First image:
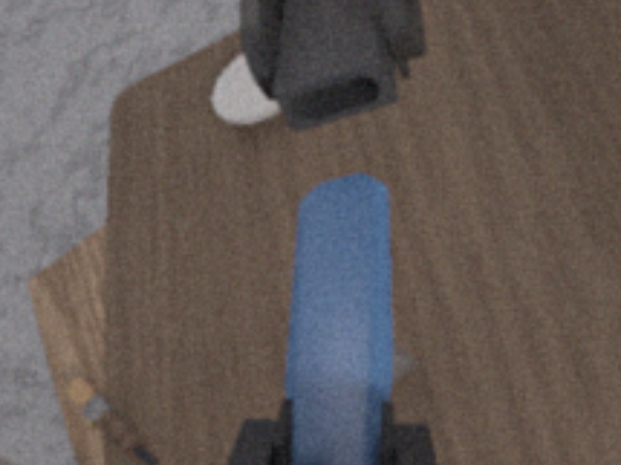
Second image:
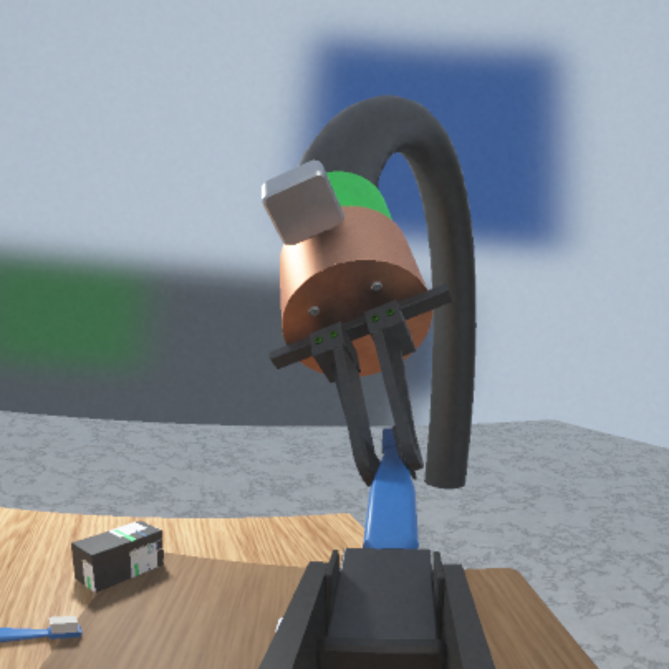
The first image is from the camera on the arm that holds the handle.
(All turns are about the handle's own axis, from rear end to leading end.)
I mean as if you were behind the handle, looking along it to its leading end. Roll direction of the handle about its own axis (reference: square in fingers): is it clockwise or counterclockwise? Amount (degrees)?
19.6° counterclockwise
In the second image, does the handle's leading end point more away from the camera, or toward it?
toward
